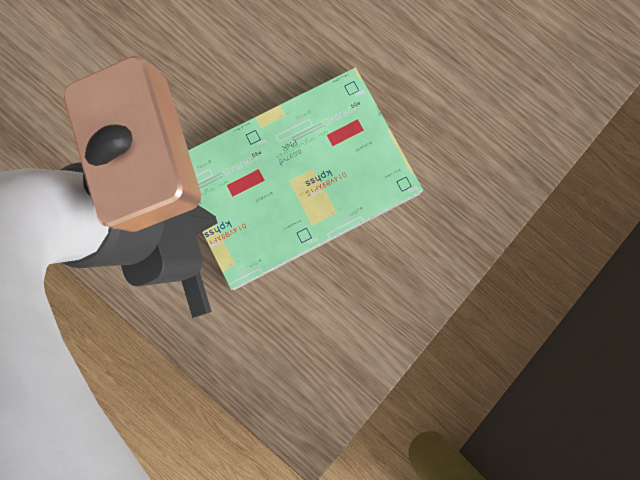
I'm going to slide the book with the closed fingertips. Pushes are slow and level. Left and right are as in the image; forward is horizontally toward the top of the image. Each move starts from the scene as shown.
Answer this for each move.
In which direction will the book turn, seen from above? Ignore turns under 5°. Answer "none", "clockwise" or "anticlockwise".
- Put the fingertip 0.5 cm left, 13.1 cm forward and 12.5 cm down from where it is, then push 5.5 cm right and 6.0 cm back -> none
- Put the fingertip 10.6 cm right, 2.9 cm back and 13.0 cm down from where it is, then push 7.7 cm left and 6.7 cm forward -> clockwise
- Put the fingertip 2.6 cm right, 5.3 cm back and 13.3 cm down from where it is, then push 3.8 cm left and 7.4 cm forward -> clockwise
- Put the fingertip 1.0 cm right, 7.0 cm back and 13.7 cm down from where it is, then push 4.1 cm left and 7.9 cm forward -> clockwise
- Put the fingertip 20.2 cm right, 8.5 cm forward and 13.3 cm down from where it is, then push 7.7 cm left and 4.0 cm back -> clockwise
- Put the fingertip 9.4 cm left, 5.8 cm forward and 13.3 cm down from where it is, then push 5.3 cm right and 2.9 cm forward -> clockwise
